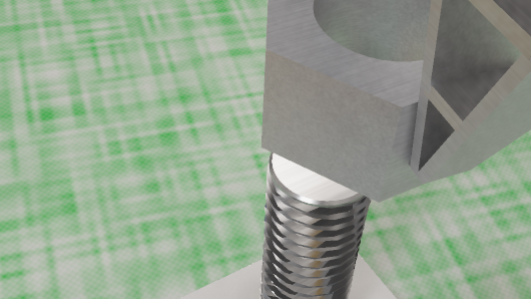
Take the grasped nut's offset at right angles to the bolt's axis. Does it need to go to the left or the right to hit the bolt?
left
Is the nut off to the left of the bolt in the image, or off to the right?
It's off to the right.
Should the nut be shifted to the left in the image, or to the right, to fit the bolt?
It should be shifted to the left.
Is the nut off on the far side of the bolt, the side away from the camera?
No
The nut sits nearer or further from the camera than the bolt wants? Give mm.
Nearer, 8.1 mm.
